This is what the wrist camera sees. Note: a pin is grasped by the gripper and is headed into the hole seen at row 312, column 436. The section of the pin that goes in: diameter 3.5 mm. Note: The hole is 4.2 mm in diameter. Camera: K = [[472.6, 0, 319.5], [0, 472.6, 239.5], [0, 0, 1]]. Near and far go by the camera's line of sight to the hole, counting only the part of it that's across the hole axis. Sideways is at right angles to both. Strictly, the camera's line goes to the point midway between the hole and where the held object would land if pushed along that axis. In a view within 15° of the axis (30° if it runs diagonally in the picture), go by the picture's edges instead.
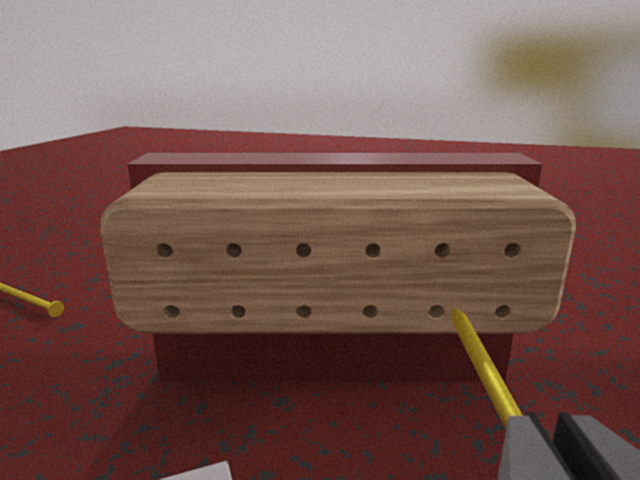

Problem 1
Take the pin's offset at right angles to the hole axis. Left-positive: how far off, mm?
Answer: -4.3 mm

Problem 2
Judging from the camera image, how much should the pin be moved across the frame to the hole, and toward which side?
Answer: 4.3 mm toward the left

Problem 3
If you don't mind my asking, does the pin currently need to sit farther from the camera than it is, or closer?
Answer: farther
